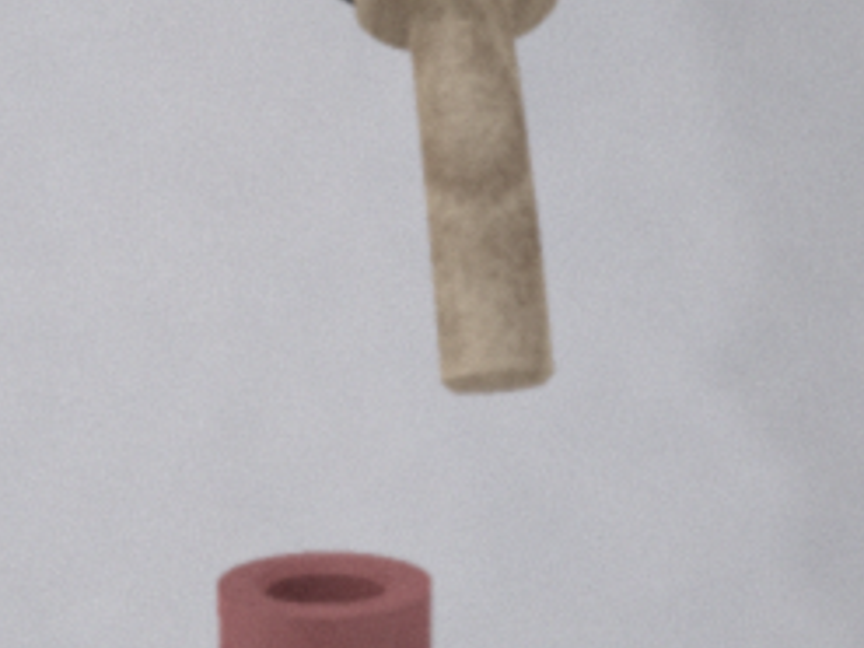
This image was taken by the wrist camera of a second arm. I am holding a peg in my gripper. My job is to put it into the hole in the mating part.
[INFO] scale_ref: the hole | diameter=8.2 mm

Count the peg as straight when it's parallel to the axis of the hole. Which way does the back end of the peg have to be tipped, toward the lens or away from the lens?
Toward the lens

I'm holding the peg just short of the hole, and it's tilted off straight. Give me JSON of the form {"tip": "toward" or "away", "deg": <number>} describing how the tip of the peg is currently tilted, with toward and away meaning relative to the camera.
{"tip": "toward", "deg": 14}

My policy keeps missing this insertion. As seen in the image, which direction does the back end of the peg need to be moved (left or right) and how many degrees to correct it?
Right, 4 degrees

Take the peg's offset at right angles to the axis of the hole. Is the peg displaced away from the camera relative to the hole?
Yes

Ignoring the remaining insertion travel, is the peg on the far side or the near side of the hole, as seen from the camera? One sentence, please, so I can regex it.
It is on the far side.

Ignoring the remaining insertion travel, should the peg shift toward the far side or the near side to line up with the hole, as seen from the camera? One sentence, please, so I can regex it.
It should shift toward the near side.

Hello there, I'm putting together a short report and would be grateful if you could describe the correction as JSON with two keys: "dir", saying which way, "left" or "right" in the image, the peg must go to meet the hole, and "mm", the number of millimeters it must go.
{"dir": "left", "mm": 11.7}

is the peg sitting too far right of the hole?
yes
